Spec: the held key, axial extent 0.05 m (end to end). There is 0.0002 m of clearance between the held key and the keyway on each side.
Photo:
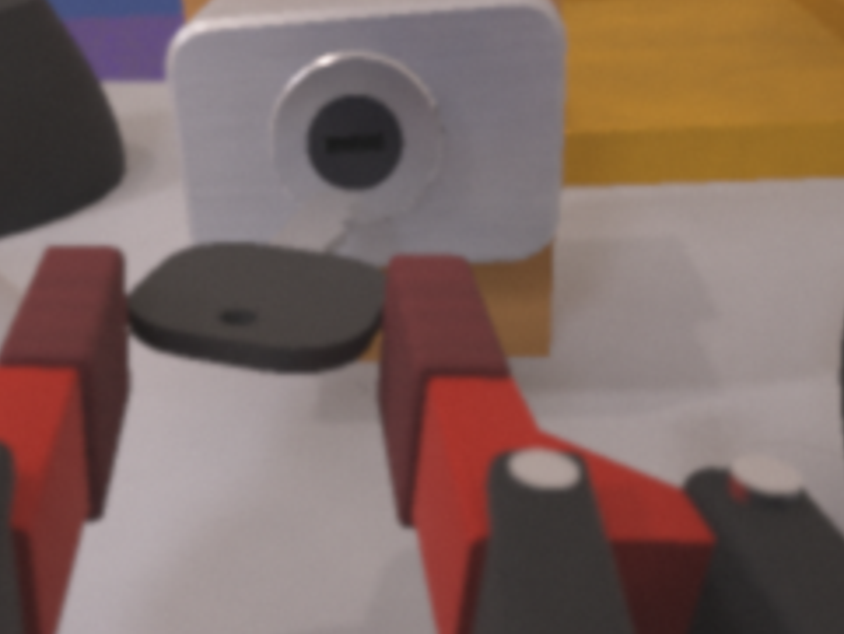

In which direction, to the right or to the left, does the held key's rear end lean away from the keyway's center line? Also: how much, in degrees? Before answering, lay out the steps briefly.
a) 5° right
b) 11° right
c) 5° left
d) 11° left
Tip at [347, 197]
30 mm back along its center line: [281, 277]
If it were straight, that would be at [330, 286]
The difference has a component of 49.7 px to the left
At about 9.0 px/mm, that's 49.7 / 9.0 = 5.5 mm
Its rear end leans asin(5.5 / 30) = 11° that way, so its tip points to the right
Answer: d
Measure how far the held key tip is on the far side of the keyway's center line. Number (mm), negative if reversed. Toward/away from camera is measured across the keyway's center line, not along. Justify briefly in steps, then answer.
Tip at [347, 197], keyway at [354, 143]
Gap along the axis ≈ 12.2 mm
Pushed straight in, it lands at [353, 169]
Its miss has a component of 25.9 px further from the camera
Scale that way ≈ 6.95 px/mm
Offset = 25.9 / 6.95 = 3.7 mm
Answer: 3.7
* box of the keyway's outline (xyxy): [324, 133, 384, 153]
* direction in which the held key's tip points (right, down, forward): [0.30, -0.48, 0.82]
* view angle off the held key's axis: 22°
